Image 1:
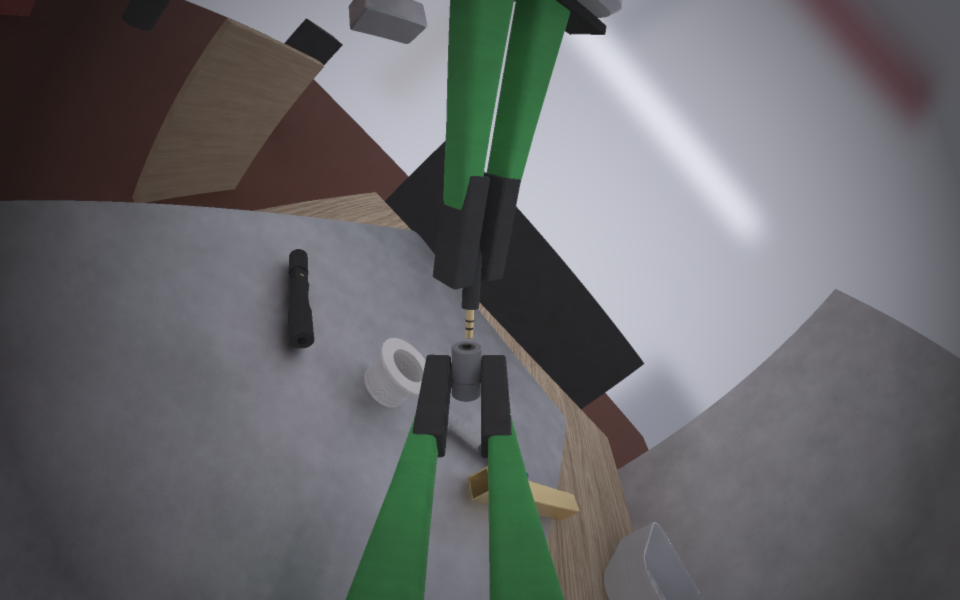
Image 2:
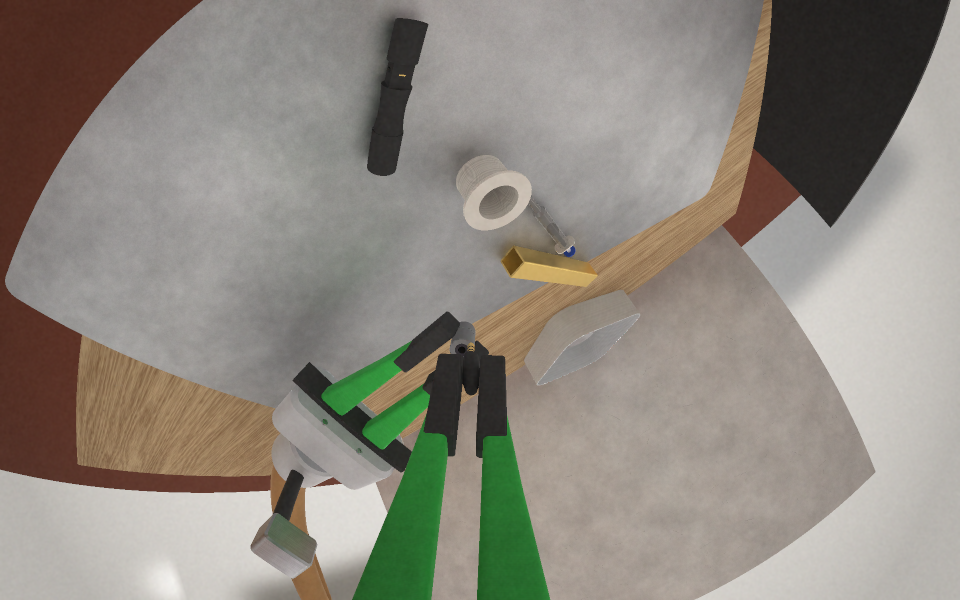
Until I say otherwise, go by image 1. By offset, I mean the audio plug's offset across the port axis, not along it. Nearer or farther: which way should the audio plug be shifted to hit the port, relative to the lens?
Nearer
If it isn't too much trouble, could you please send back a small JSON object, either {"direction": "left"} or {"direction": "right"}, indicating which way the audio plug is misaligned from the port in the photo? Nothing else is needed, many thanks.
{"direction": "right"}
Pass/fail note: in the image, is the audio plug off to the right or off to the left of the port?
Off to the right
